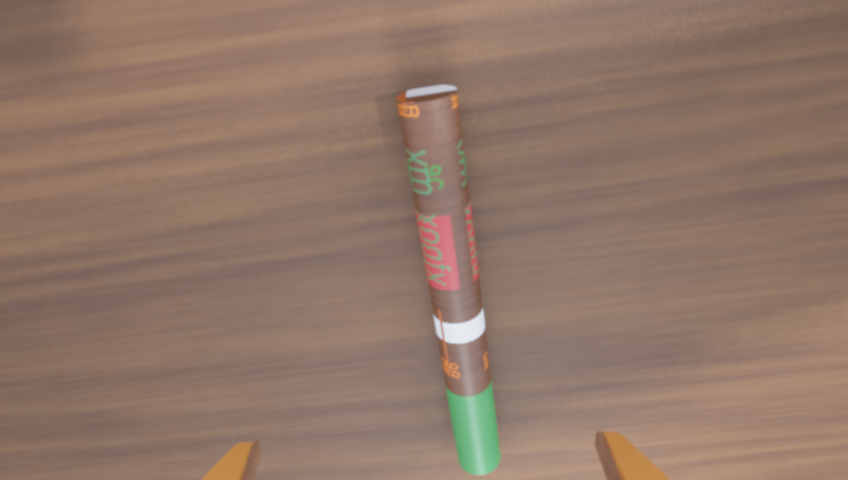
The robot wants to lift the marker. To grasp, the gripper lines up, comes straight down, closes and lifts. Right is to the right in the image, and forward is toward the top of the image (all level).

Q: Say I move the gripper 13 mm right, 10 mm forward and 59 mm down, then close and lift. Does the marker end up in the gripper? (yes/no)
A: yes

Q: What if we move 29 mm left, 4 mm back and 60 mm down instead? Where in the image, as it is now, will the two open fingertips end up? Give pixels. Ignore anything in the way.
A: (220, 304) and (449, 298)

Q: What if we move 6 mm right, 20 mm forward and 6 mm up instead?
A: (269, 401) and (650, 390)

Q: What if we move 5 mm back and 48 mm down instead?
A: (303, 329) and (545, 323)

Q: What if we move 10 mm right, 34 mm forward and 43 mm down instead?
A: (321, 222) and (604, 214)

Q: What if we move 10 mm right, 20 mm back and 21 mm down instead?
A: (326, 433) and (595, 425)
